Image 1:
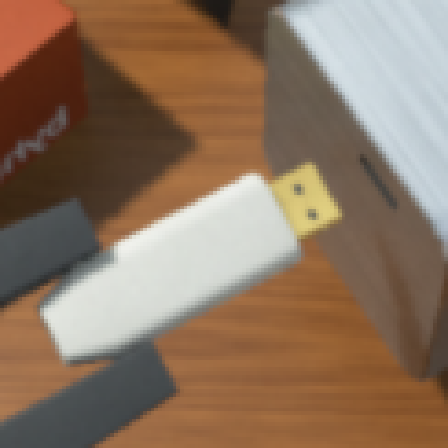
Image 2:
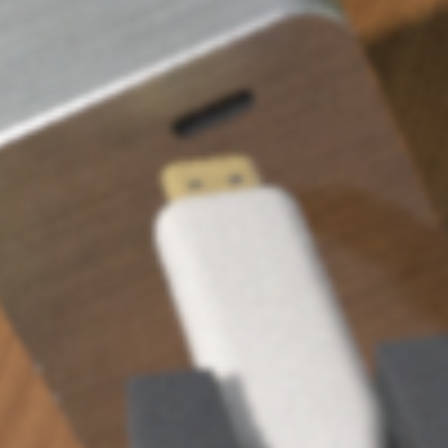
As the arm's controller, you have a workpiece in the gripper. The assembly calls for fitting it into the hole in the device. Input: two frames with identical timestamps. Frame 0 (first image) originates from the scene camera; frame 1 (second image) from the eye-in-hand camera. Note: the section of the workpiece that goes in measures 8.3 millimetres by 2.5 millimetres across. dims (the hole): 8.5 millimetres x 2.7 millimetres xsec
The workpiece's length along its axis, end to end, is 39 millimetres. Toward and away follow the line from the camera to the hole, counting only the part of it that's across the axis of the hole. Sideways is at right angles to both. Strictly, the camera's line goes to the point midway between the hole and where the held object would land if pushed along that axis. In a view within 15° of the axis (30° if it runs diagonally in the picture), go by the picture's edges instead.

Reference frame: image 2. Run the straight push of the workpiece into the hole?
No. Roll the workpiece 20° counterclockwise, as seen from its rear end. Shift the workpiece 2 mm right and 1 mm toward the camera. Then push it straight in.
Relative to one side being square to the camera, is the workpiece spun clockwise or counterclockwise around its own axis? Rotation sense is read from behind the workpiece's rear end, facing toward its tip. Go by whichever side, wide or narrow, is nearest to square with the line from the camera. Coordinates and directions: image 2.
clockwise
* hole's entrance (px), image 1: (378, 182)
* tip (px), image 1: (326, 191)
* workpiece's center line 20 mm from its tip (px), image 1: (186, 264)
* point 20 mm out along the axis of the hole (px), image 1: (239, 256)
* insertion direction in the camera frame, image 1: [0.87, -0.44, 0.20]
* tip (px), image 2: (206, 170)
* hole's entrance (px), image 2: (213, 114)
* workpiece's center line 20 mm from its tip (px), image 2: (264, 324)
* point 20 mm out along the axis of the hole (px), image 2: (269, 257)
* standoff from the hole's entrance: 6 mm
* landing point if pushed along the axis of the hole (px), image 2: (191, 129)
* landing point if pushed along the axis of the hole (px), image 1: (367, 169)
